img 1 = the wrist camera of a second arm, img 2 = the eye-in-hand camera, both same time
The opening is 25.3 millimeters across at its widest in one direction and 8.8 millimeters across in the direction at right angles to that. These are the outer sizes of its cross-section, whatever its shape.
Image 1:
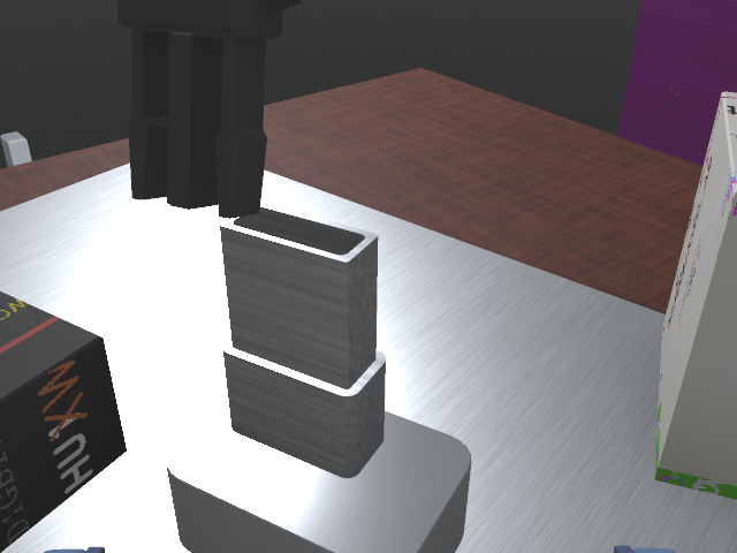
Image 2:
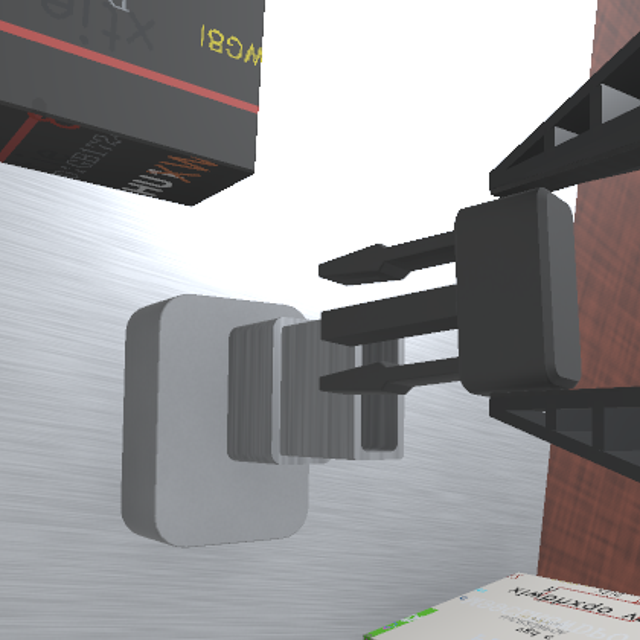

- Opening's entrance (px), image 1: (297, 229)
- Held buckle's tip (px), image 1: (194, 205)
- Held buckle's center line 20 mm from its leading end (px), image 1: (197, 83)
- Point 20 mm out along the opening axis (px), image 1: (293, 128)
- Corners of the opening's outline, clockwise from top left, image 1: (229, 223), (256, 205), (368, 236), (344, 256)
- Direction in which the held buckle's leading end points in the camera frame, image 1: [-0.08, 0.96, 0.26]
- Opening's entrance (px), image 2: (380, 386)
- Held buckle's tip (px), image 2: (334, 330)
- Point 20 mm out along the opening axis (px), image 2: (447, 382)
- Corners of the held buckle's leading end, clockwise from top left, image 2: (318, 263), (348, 273), (349, 395), (319, 390)
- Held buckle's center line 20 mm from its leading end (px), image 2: (430, 312)
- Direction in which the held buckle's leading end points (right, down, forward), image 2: [-0.82, 0.11, 0.56]
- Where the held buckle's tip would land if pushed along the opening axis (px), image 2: (303, 335)
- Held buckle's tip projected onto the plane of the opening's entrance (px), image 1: (201, 258)
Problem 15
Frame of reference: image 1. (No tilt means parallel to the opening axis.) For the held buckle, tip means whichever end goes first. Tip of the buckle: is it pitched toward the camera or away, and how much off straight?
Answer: Toward, 16°
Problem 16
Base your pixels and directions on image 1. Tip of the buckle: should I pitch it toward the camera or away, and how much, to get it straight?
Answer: Away, 16°
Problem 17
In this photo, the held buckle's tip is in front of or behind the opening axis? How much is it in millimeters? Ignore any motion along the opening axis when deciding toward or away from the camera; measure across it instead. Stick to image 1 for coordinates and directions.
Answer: 8.1 mm in front
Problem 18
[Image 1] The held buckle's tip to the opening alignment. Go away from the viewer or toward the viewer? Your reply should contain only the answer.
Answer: Away
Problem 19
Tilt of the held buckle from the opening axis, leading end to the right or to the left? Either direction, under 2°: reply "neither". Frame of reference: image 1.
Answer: Left
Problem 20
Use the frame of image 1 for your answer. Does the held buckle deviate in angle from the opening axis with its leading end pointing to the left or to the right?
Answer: Left
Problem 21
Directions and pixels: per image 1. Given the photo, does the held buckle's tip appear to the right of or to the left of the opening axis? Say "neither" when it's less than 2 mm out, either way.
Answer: Left
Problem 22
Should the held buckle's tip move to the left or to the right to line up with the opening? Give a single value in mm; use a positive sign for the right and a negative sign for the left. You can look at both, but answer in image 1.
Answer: 17.7
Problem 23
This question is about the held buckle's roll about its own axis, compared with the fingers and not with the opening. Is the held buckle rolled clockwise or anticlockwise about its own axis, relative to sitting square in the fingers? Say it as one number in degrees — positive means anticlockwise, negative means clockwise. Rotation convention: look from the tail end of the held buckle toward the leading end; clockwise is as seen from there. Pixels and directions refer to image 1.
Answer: -3
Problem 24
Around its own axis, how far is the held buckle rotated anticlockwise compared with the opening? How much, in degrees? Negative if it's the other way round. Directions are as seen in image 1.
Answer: -3
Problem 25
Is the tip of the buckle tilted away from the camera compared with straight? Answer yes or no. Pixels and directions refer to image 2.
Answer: no
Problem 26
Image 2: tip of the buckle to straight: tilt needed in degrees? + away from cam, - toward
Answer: +17°
